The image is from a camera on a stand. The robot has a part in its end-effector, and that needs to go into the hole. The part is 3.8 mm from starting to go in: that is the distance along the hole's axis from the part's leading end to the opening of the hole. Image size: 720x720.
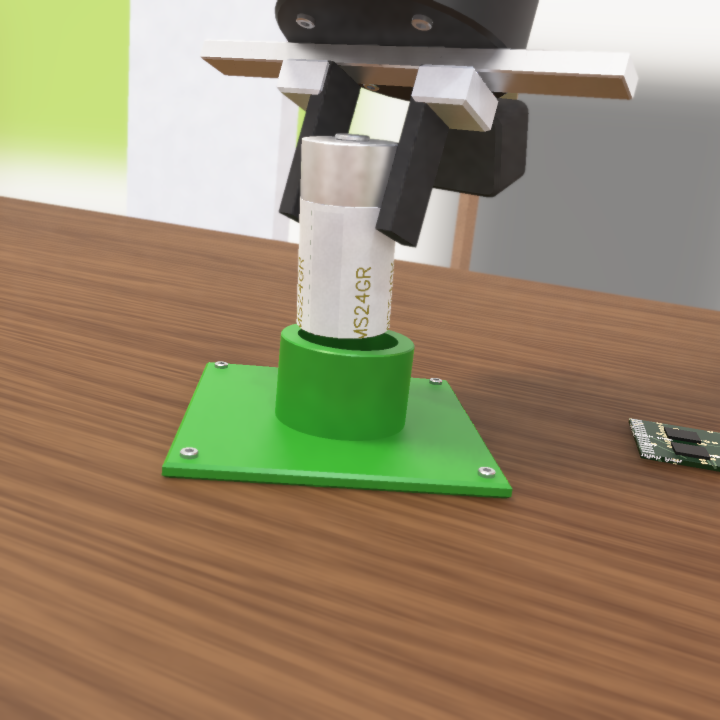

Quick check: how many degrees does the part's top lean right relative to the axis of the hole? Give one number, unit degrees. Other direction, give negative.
-3
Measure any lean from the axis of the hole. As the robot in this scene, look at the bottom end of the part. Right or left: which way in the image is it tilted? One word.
right
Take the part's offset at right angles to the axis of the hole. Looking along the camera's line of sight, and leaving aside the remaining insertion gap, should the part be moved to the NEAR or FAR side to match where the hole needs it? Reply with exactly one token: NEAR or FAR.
FAR
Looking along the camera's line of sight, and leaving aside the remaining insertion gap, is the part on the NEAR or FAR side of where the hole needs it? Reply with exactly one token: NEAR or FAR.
NEAR
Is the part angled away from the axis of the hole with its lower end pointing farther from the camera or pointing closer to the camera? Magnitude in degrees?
Farther, 4°
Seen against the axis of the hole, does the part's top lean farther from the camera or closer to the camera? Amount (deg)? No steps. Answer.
Closer, 4°
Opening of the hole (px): [348, 337]
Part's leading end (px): [343, 324]
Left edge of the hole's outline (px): [297, 332]
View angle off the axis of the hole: 76°
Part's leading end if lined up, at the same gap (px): [349, 324]
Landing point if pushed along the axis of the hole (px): [341, 338]
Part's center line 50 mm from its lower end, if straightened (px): [361, 140]
